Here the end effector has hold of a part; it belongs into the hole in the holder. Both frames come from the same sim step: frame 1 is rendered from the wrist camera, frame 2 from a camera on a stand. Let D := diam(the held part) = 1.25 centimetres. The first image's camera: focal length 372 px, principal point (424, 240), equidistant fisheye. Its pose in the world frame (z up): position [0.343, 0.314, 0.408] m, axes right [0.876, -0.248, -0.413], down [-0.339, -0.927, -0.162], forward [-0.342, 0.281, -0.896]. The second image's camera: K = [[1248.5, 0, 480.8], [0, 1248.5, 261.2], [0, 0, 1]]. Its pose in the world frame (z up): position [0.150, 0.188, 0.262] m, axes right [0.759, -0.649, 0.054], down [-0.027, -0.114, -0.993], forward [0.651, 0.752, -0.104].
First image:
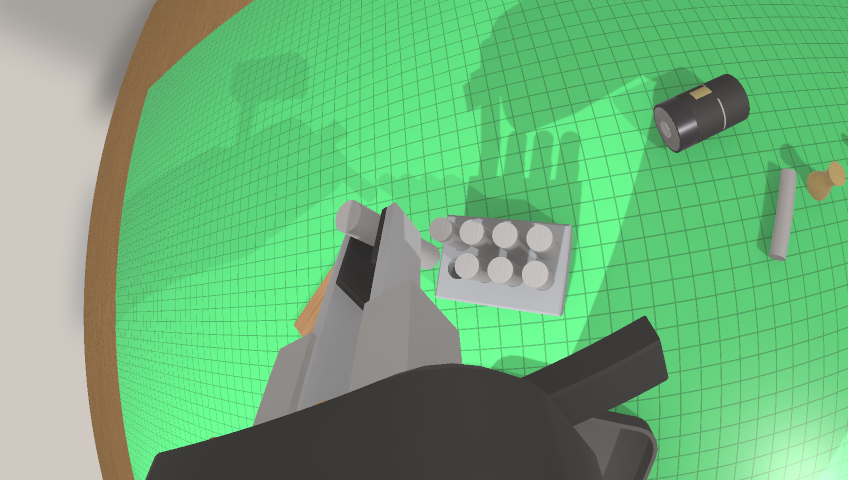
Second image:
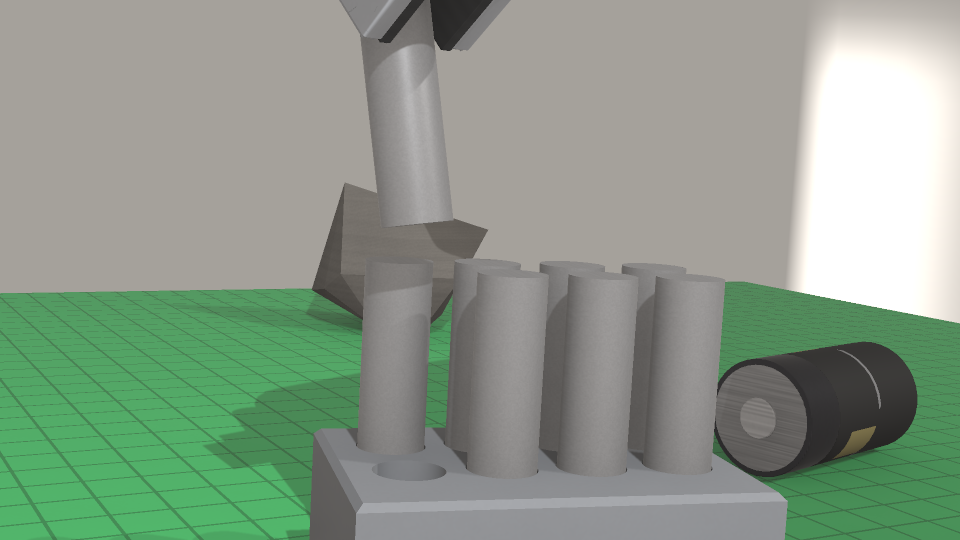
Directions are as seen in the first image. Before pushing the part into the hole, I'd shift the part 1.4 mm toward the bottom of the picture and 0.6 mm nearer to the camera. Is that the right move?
No. Swing the part's back end 6° toward the bottom of the picture and 9° nearer to the camera, pivoting on its tip. Then make that move, and guide it straight in.
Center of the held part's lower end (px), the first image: (428, 256)
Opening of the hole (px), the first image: (458, 268)
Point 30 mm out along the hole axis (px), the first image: (438, 262)
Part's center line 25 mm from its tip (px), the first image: (399, 242)
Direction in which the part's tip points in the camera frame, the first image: [0.51, 0.29, 0.81]
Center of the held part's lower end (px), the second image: (417, 224)
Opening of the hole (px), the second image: (409, 470)
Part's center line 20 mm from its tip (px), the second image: (404, 107)
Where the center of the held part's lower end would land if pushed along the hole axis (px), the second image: (405, 468)
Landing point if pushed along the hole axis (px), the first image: (457, 265)
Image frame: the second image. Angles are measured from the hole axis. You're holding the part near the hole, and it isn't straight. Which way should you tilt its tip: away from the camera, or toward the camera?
away
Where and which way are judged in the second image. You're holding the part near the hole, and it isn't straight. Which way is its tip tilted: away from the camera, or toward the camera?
toward
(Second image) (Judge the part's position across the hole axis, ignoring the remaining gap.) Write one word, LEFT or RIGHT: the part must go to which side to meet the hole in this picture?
RIGHT
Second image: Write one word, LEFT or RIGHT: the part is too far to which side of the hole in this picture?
LEFT
